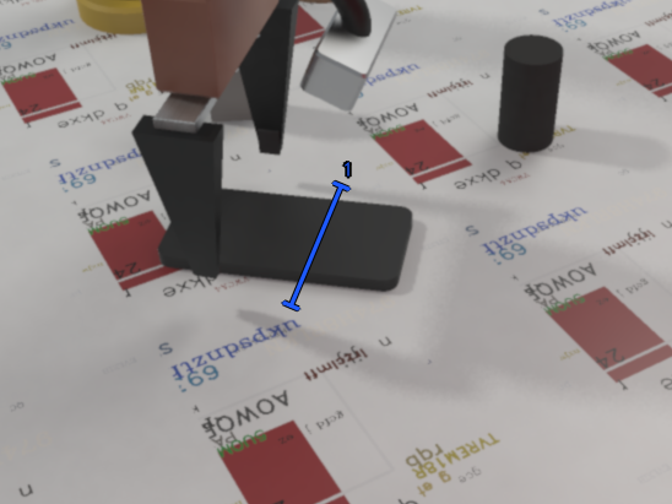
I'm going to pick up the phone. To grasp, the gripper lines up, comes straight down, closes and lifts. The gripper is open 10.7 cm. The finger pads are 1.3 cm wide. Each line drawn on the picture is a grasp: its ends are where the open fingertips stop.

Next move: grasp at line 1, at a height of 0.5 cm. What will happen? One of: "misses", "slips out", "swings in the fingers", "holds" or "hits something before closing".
holds
